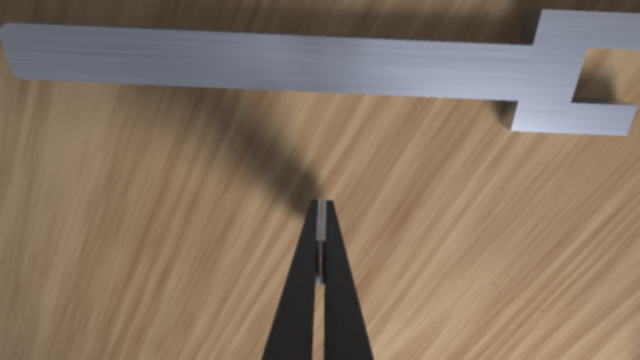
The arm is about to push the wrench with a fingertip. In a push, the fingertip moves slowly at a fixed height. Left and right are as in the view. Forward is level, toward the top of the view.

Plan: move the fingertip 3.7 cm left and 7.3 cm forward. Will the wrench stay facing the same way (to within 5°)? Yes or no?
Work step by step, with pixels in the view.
The push goes from [321, 218] to [201, 12].
In the view, it goes mostly up.
The center of mass is at [355, 64].
The push's line passes left of the center of mass.
Pushing up, left of the center of mass, turns it clockwise.
Answer: No

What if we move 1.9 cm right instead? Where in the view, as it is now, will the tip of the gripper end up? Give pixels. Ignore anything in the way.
[370, 218]

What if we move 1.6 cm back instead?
[321, 253]
